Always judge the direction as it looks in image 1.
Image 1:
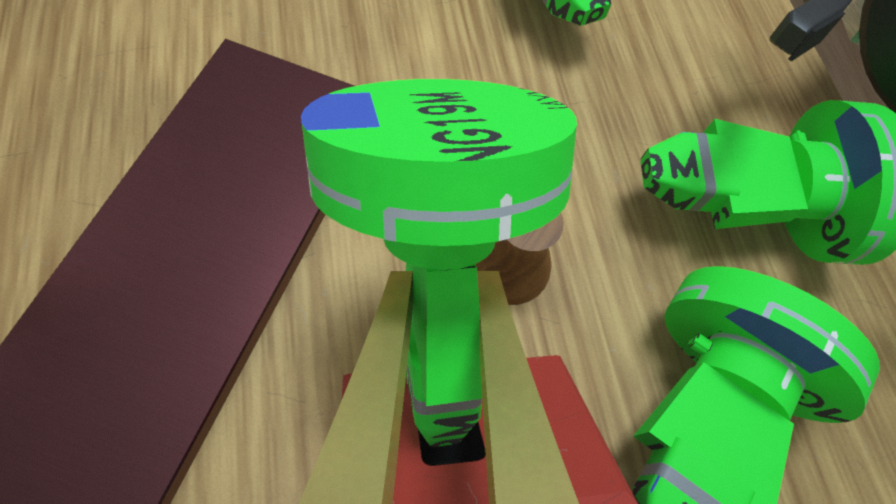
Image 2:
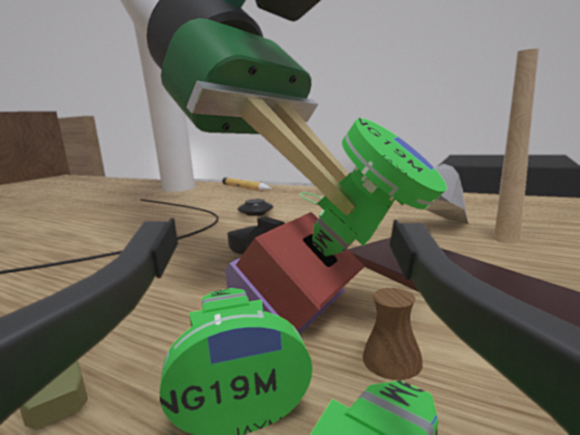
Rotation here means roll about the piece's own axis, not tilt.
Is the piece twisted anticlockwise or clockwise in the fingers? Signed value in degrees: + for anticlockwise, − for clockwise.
+11
